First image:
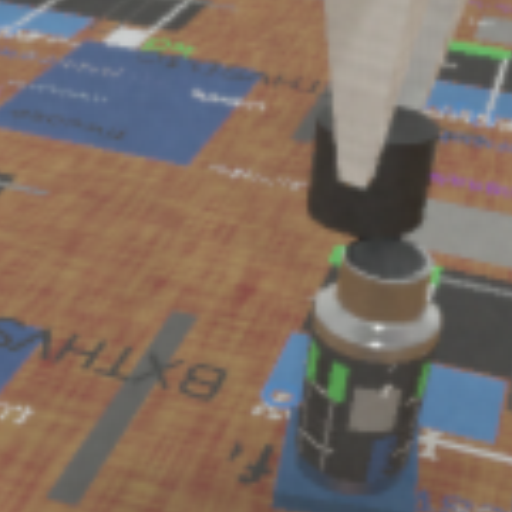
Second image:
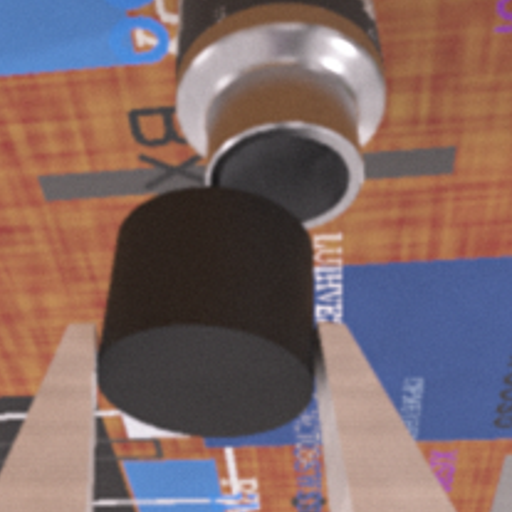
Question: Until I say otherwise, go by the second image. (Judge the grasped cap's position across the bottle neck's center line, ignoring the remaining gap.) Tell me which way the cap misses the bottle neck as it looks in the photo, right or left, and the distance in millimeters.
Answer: Left, 8.0 millimeters
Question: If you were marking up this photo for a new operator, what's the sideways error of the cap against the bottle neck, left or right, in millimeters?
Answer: Left, 8.0 mm
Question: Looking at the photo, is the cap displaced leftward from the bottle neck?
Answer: Yes
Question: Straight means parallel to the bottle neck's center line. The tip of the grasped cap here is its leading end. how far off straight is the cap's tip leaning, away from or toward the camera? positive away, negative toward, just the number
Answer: -2°
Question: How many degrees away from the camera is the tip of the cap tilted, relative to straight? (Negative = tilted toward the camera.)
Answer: -2°
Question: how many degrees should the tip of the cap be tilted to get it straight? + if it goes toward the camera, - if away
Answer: -2°
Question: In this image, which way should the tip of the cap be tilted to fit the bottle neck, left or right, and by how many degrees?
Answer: Left, 4 degrees
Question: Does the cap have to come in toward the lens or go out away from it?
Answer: in
